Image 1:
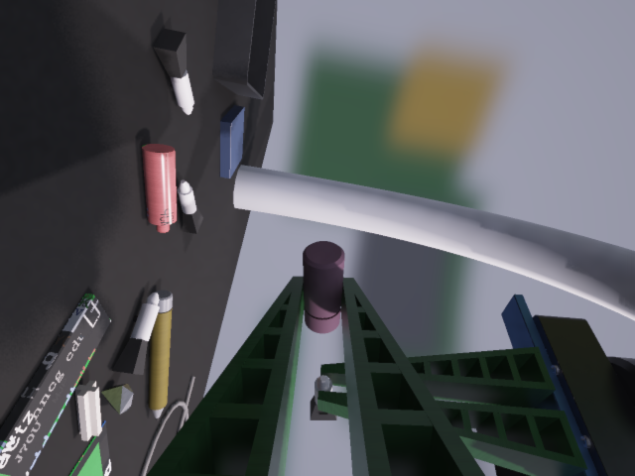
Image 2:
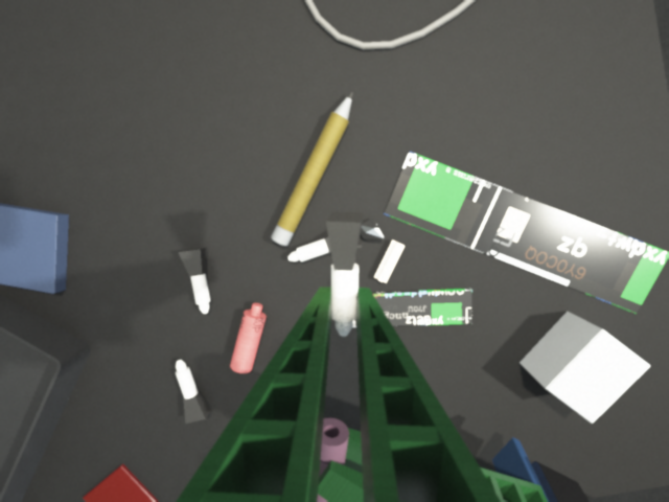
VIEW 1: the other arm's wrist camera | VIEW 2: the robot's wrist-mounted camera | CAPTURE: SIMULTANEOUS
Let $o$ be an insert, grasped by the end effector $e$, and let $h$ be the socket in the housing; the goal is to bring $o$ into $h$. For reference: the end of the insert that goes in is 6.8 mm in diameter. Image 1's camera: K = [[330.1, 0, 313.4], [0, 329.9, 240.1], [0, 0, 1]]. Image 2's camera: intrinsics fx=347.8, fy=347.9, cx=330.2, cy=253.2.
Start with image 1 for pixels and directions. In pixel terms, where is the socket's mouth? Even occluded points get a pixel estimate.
[322, 318]
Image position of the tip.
[323, 378]
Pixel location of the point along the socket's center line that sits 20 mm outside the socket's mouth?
[321, 345]
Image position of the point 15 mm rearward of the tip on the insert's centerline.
[323, 389]
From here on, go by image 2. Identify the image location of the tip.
[343, 334]
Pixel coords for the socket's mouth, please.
[331, 431]
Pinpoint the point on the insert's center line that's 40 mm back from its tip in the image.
[345, 236]
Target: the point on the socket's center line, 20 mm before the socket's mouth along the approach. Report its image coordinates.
[336, 394]
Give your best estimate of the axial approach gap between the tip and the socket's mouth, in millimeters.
50.2 mm
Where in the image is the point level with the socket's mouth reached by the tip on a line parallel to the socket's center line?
[330, 433]
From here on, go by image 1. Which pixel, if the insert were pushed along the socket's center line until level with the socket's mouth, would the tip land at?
[325, 318]
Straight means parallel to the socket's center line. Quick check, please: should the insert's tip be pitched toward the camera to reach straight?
No
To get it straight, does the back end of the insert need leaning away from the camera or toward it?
Toward the camera
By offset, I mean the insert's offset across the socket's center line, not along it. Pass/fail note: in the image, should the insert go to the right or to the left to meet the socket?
To the left
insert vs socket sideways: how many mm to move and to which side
1.3 mm, left
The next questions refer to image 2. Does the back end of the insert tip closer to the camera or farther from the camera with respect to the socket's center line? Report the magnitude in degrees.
closer, 1 degree
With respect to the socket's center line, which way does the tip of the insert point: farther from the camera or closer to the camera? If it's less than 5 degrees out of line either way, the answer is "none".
none
